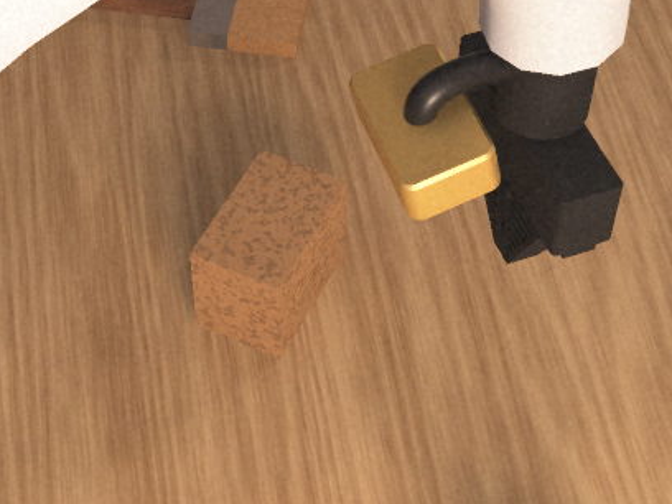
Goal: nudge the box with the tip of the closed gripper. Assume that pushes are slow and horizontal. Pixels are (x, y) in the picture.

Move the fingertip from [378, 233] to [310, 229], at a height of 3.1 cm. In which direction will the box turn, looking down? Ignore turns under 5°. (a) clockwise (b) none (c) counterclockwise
c

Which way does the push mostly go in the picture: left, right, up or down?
left
